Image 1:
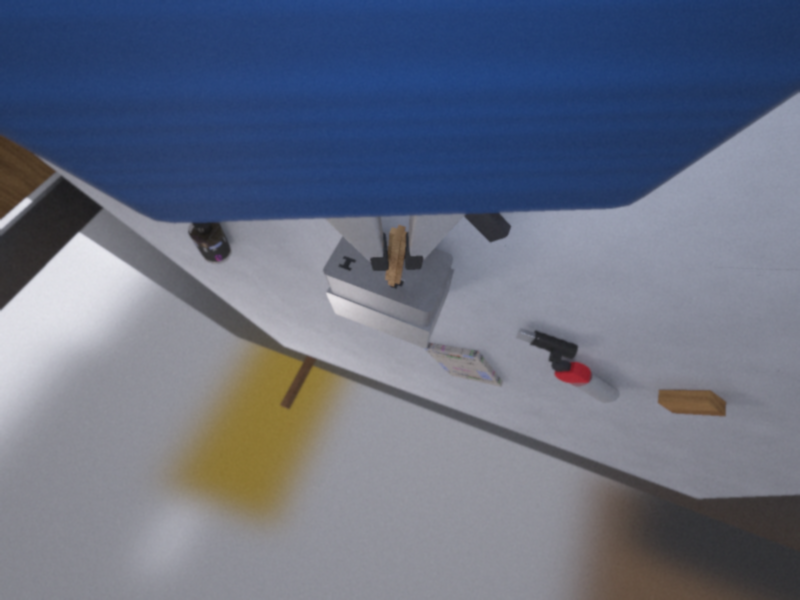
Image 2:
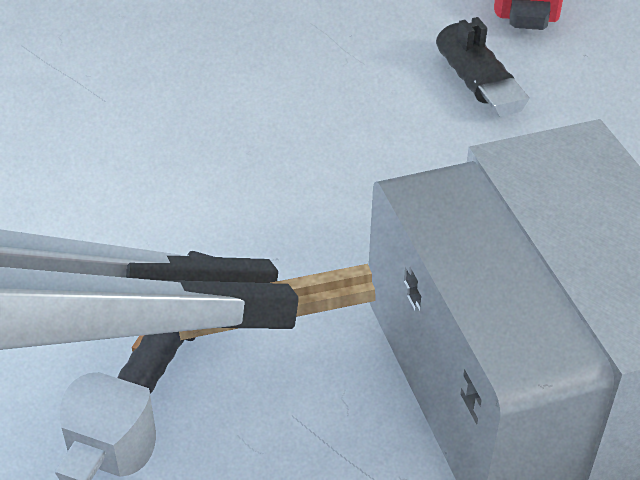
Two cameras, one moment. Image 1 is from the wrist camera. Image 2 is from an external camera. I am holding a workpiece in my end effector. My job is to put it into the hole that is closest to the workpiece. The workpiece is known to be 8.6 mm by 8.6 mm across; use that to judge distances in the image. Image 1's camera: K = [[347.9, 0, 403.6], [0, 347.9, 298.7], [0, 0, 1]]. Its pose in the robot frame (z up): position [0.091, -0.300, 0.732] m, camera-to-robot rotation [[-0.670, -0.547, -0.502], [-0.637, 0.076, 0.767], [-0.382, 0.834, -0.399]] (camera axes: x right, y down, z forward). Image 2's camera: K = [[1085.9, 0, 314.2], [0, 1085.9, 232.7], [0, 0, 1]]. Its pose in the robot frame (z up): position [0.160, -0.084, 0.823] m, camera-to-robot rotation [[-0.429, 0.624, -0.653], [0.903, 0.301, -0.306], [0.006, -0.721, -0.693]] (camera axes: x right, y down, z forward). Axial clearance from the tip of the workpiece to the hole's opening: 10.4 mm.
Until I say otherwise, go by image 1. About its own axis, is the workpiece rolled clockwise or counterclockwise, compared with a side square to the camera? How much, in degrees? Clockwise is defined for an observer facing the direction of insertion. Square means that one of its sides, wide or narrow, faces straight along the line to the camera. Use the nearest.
Clockwise, 12°
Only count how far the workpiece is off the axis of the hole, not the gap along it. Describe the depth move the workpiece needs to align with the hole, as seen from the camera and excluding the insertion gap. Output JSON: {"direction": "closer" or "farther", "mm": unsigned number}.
{"direction": "farther", "mm": 4.5}
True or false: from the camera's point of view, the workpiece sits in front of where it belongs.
True
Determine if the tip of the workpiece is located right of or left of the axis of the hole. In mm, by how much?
Left, 1.5 mm
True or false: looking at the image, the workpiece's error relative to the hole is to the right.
False
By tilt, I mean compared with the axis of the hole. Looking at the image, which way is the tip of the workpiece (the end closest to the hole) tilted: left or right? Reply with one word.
left
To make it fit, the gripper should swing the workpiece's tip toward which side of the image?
Right
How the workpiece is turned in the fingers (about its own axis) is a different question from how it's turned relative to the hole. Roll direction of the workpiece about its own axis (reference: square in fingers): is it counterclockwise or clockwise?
Clockwise
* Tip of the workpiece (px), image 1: [393, 279]
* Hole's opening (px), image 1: [395, 281]
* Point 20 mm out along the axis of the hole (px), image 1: [395, 263]
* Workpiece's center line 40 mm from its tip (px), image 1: [398, 237]
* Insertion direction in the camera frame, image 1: [0.00, 0.43, 0.90]
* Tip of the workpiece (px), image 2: [370, 282]
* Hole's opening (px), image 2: [412, 288]
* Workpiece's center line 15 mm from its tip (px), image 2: [305, 295]
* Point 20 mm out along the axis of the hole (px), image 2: [330, 308]
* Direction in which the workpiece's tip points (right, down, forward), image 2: [0.97, -0.19, 0.14]
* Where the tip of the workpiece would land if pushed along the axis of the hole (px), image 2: [412, 272]
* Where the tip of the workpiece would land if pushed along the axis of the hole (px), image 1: [393, 287]
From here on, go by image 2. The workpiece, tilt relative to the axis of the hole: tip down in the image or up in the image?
Down
